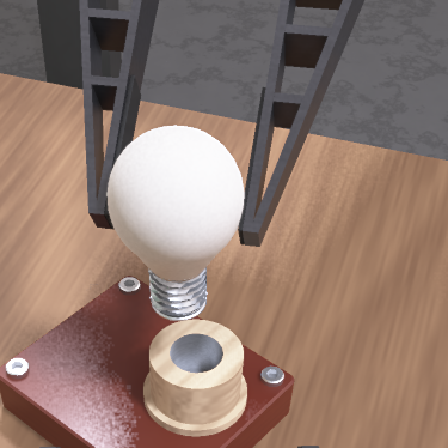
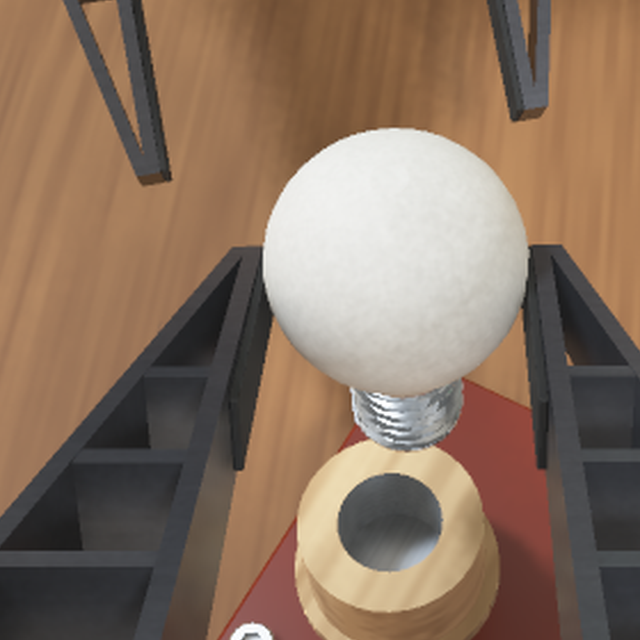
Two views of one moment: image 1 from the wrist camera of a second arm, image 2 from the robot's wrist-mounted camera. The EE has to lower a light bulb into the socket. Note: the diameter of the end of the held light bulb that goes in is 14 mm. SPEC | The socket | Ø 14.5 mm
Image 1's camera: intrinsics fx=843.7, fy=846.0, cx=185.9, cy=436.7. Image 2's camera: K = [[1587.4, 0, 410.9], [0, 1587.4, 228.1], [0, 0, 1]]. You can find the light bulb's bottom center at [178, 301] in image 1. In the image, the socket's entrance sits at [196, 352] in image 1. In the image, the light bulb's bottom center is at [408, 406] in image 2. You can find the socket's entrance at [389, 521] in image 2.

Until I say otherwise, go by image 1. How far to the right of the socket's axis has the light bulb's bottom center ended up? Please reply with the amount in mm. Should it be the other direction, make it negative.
-4.8

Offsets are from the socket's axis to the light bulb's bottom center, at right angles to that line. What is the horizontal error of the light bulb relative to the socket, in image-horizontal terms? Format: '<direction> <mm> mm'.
left 4.8 mm

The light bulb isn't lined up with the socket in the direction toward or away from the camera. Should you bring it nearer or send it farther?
Farther

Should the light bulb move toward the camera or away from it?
away

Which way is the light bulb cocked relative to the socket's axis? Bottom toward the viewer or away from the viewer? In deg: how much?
3 deg away

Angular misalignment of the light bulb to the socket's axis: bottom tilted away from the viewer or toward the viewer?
away

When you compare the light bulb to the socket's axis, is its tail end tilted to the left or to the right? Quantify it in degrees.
1 deg left

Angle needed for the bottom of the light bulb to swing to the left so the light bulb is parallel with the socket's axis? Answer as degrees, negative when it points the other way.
1
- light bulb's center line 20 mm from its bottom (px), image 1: [176, 239]
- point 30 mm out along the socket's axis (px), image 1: [199, 266]
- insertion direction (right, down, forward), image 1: [-0.01, 0.61, 0.79]
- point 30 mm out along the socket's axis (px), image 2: [373, 420]
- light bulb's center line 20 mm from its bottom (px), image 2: [400, 318]
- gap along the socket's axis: 22.9 mm
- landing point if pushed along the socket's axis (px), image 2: [417, 483]
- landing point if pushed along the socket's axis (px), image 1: [178, 365]
